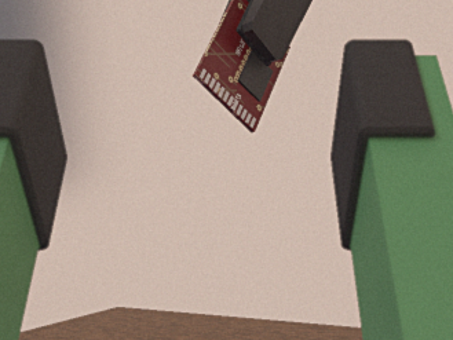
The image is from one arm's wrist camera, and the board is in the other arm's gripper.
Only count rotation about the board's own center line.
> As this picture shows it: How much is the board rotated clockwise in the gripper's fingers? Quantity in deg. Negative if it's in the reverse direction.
-6
